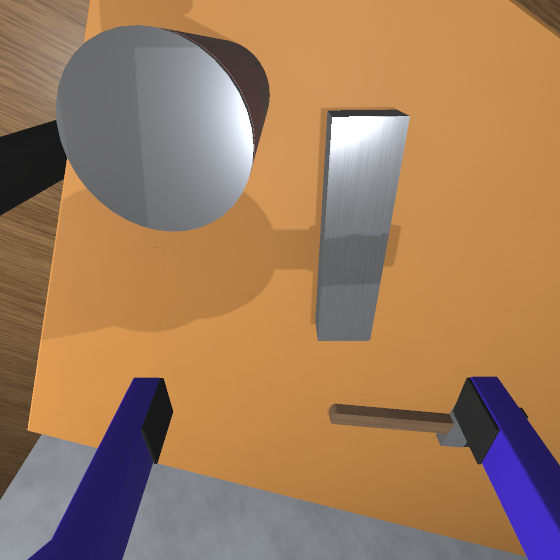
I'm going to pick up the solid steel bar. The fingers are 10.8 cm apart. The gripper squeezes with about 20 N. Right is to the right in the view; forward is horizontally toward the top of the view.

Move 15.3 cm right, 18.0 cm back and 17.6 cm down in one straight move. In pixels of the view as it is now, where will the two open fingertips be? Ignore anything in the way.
(384, 370) and (485, 369)

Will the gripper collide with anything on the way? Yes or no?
Yes

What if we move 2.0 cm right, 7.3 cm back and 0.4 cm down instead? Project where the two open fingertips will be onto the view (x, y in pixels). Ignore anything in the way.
(236, 484) and (454, 484)

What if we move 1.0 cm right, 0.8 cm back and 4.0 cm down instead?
(214, 337) and (439, 336)

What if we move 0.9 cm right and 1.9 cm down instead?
(202, 358) and (461, 357)

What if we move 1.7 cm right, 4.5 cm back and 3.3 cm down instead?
(234, 398) and (441, 398)

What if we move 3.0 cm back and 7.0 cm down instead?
(210, 330) and (394, 330)

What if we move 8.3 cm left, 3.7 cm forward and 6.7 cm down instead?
(21, 227) and (245, 225)

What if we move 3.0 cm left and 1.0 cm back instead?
(98, 411) and (374, 411)
